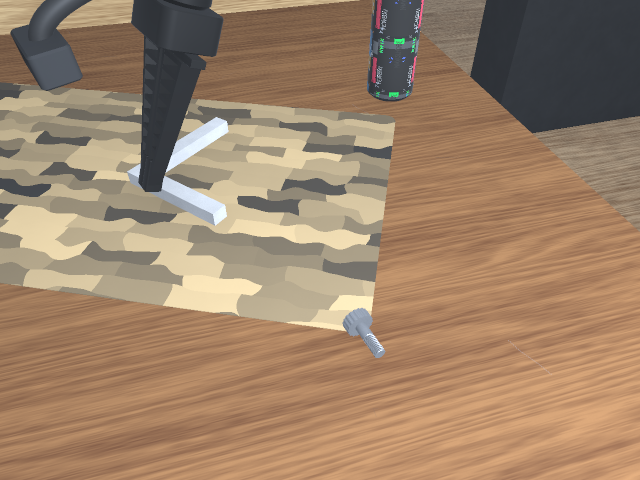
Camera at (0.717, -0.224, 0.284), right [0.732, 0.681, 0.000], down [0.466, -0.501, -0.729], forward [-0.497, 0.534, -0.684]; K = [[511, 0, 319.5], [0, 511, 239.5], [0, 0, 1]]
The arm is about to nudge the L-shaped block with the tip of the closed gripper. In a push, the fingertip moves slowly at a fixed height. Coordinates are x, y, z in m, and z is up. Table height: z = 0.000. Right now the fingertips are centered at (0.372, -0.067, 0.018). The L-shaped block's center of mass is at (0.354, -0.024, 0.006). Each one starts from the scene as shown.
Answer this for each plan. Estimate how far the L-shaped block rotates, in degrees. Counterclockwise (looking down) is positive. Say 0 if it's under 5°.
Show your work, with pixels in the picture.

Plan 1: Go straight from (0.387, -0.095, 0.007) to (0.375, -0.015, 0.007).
Center of mass: (181, 169)
Path: (134, 220) to (203, 173)
Looking along the push, its line passes 0.022 m right of the center of mass.
Pushing on the right turns it counterclockwise.
Answer: 22

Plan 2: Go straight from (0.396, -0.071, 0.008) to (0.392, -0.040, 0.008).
Center of mass: (181, 169)
Path: (164, 210) to (191, 191)
Looking along the push, its line passes 0.035 m right of the center of mass.
Pushing on the right turns it counterclockwise.
Answer: 14

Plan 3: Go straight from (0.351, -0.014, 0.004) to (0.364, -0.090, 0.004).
Center of mass: (181, 169)
Path: (188, 164) to (124, 208)
Looking along the push, its line passes 0.002 m right of the center of mass.
That leaves almost no lever to turn it.
Answer: 0
